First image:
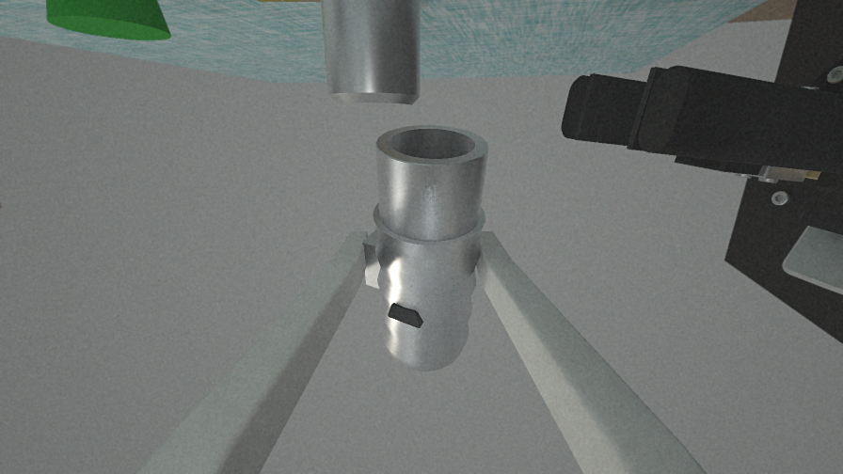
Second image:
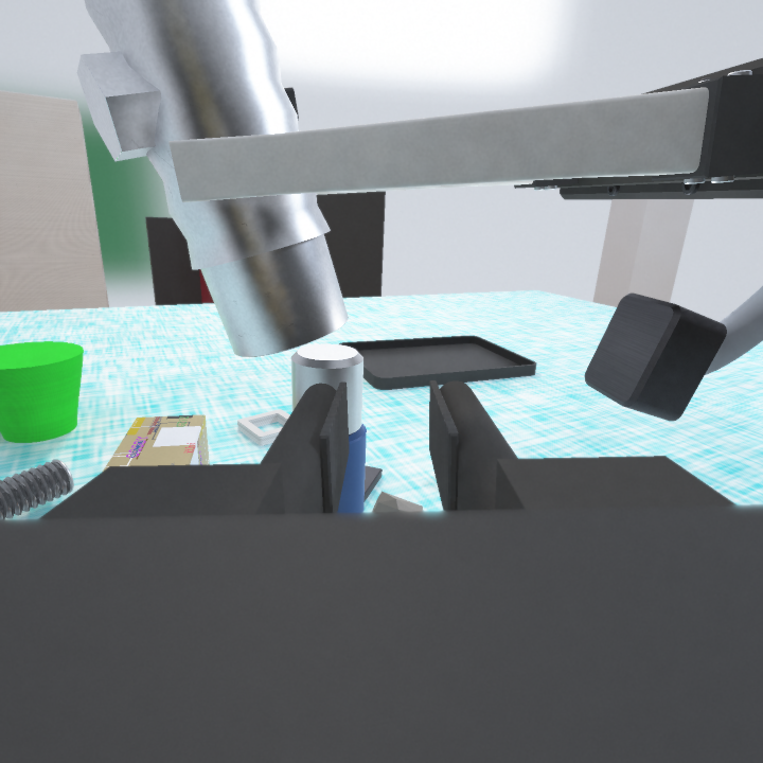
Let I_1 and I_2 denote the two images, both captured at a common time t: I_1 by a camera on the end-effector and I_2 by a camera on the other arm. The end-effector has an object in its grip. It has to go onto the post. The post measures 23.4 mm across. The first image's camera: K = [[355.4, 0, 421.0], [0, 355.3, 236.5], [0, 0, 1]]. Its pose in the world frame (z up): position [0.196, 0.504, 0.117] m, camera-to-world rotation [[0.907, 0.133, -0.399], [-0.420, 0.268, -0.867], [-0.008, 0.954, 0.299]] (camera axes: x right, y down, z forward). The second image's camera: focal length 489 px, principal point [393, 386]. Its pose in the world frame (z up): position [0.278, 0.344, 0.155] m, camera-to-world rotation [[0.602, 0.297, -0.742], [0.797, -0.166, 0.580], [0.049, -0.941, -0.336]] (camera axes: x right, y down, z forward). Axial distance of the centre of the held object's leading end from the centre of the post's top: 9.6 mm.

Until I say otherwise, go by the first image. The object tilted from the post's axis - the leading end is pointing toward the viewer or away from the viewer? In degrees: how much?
toward, 17°

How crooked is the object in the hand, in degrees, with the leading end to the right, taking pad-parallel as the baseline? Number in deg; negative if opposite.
+1

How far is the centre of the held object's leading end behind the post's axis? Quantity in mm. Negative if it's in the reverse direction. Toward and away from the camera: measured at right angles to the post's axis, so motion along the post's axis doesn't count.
+10.7

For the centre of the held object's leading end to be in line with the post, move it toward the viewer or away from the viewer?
toward
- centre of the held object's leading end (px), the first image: [432, 142]
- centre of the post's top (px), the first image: [374, 104]
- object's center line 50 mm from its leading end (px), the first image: [426, 272]
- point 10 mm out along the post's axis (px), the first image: [375, 145]
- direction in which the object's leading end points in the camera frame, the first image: [0.02, -0.82, -0.57]
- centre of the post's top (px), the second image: [327, 351]
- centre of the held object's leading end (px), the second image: [292, 334]
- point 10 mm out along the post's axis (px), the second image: [327, 321]
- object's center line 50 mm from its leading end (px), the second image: [226, 143]
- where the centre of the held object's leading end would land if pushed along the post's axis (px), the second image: [292, 366]
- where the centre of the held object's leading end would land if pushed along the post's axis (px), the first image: [432, 107]
